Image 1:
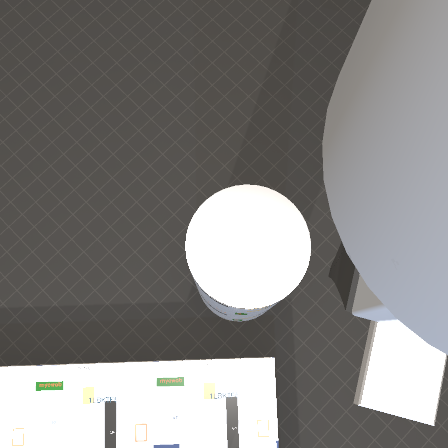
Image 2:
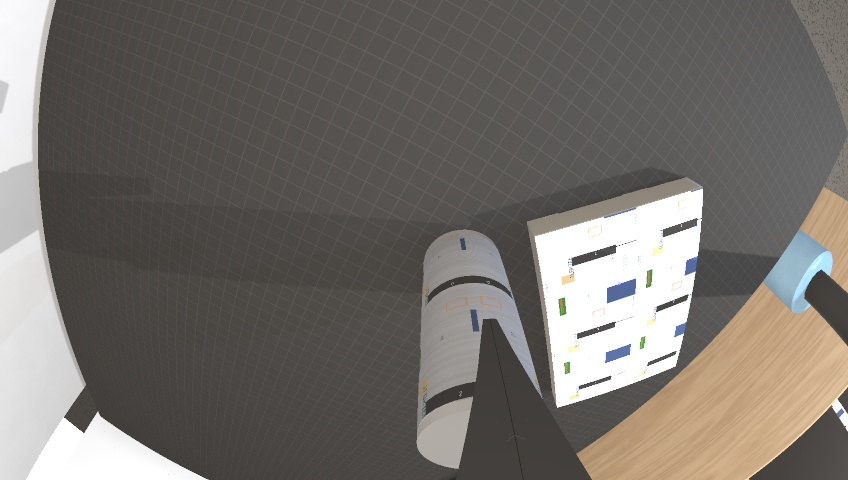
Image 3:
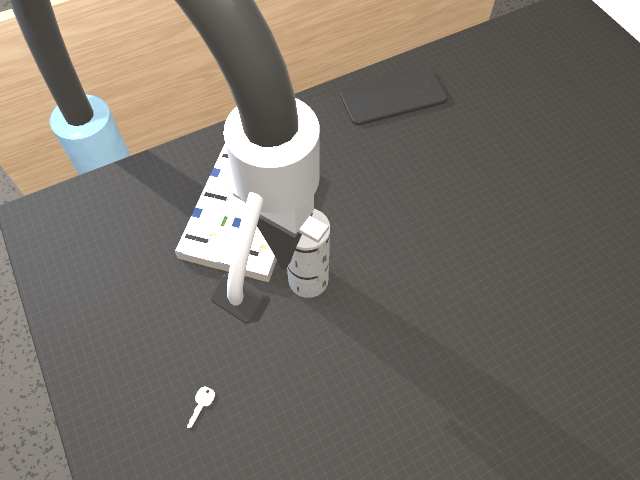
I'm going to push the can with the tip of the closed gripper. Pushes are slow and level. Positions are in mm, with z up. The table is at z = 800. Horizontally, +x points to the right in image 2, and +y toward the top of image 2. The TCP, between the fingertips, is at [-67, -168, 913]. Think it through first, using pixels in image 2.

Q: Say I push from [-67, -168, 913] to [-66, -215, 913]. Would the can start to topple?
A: Center of mass: [471, 331]
Path: [487, 328] to [477, 404]
The push is 113 mm up, and the edge of the base is 26 mm past the center of mass.
Tipping takes table friction over about 0.2, and most tables have more.
Answer: Yes
